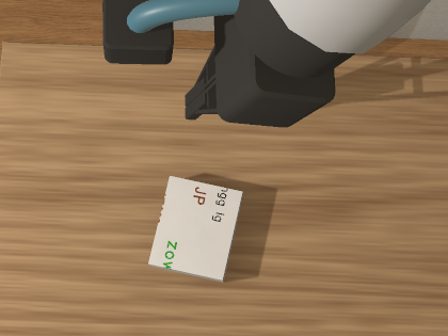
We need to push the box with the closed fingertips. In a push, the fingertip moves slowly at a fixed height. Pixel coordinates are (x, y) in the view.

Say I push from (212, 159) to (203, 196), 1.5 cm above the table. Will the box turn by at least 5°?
No

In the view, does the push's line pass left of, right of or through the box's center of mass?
Through it

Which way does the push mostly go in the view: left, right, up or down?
down
